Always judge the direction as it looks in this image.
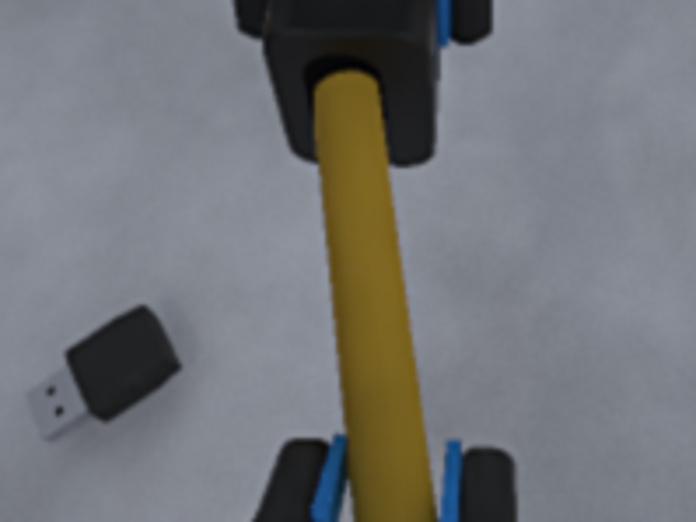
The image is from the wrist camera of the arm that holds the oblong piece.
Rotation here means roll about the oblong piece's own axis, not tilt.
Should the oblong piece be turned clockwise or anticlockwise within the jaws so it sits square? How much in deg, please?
6.9° anticlockwise
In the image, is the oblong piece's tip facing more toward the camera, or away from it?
away
